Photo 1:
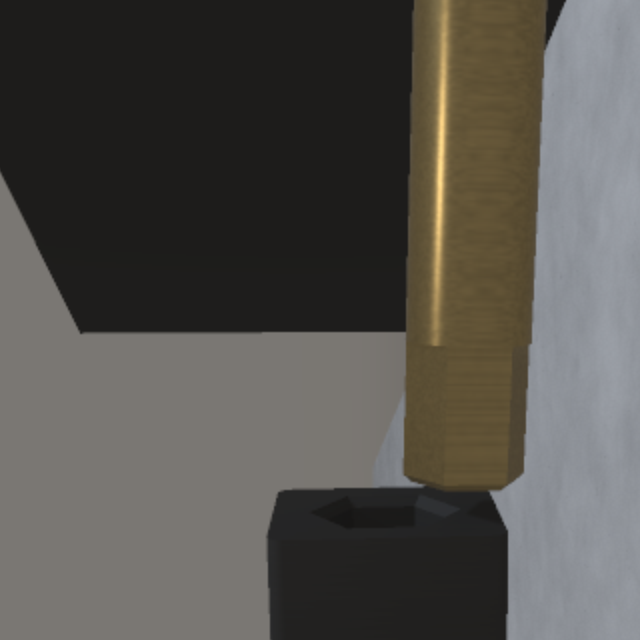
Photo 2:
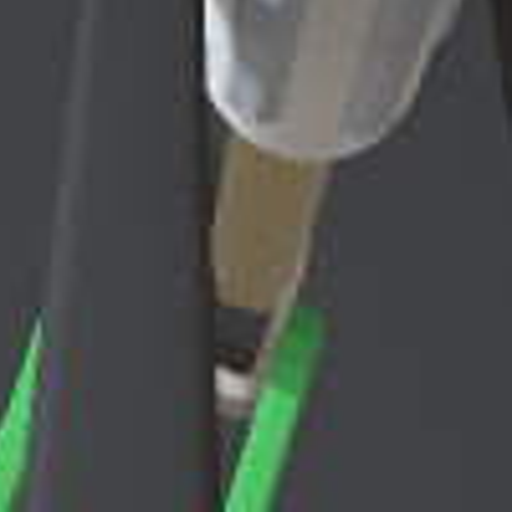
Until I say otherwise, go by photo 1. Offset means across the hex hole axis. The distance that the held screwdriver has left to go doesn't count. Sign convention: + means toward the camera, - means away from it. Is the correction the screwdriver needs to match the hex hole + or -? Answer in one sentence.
The correction is -.
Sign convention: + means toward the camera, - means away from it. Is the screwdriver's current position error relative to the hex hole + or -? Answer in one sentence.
The error is +.
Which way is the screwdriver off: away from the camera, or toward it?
toward
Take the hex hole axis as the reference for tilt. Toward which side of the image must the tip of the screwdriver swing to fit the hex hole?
Right
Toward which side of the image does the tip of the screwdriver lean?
Left
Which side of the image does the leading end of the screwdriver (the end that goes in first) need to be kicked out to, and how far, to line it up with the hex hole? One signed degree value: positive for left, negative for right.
-2°
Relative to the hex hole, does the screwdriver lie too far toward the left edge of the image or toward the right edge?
It lies too far toward the right edge.
